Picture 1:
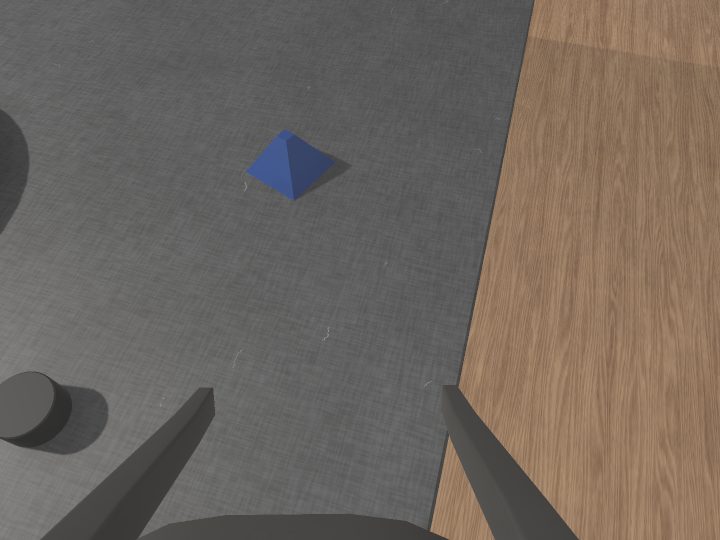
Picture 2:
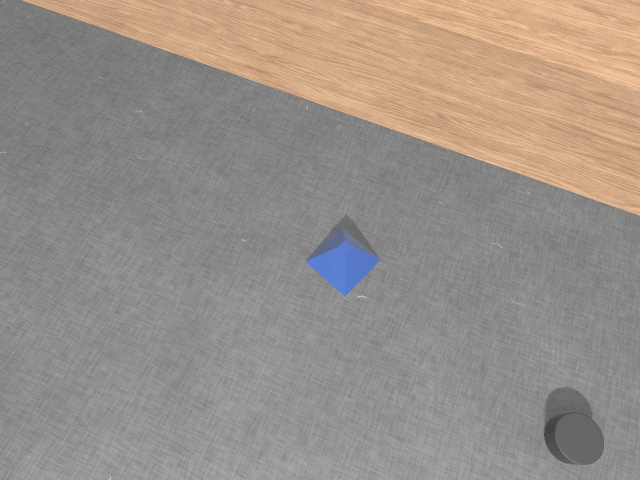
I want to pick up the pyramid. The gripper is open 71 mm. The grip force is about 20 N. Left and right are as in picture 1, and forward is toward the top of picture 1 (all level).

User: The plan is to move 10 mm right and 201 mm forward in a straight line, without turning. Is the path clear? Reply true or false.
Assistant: true
